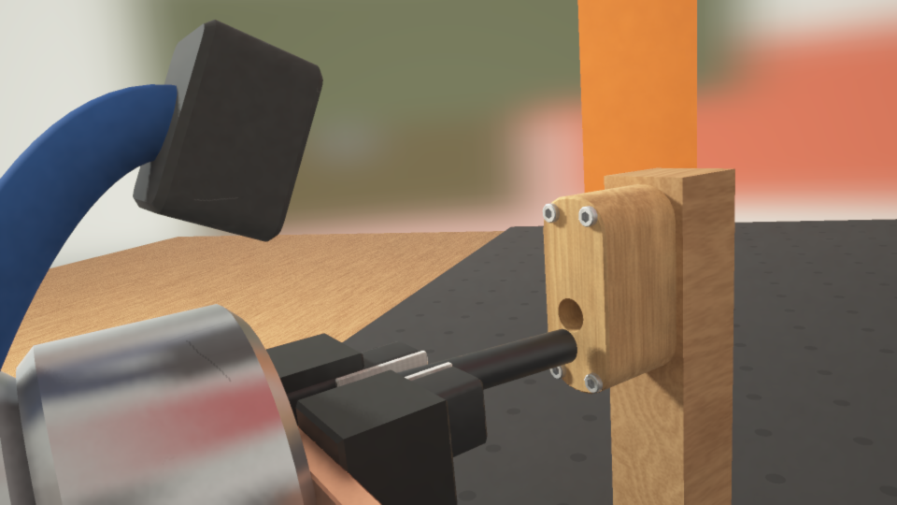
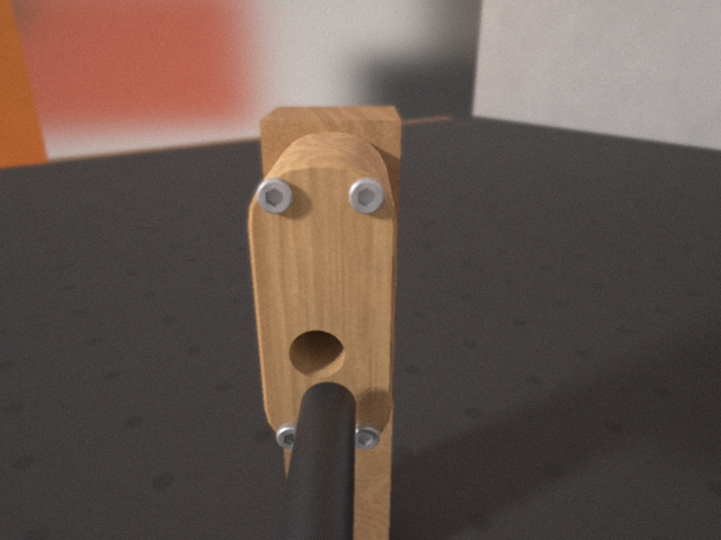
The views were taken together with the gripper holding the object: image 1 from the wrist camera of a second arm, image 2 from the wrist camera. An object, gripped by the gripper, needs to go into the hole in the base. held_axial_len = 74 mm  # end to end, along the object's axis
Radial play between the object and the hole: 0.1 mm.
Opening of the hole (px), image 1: (570, 315)
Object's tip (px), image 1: (564, 345)
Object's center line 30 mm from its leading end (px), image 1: (488, 367)
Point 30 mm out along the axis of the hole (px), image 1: (496, 338)
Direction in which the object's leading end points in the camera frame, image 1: [0.83, -0.13, 0.55]
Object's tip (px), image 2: (328, 405)
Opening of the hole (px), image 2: (317, 354)
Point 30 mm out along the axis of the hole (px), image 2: (301, 467)
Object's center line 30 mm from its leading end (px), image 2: (315, 533)
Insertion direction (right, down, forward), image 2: [0.00, -0.40, 0.92]
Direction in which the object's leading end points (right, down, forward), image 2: [0.00, -0.36, 0.93]
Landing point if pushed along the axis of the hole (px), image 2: (329, 389)
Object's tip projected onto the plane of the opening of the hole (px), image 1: (576, 341)
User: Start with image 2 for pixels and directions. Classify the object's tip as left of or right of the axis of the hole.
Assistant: Right
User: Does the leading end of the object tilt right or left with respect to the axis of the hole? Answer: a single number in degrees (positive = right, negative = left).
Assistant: 0
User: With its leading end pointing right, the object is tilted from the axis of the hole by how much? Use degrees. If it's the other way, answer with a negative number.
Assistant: 0
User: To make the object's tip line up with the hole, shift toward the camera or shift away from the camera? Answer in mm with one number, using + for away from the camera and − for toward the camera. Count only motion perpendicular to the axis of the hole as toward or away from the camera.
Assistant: -8
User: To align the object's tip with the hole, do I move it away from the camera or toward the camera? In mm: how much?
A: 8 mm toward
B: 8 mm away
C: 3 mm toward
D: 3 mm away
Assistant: A
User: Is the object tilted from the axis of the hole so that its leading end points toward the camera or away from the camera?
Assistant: Away
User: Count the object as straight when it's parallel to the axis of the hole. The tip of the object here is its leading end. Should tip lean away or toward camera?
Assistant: toward
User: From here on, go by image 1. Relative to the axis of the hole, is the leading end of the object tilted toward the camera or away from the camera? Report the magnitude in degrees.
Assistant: Away, 1°
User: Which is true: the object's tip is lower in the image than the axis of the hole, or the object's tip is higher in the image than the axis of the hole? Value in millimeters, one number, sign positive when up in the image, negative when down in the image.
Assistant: -9
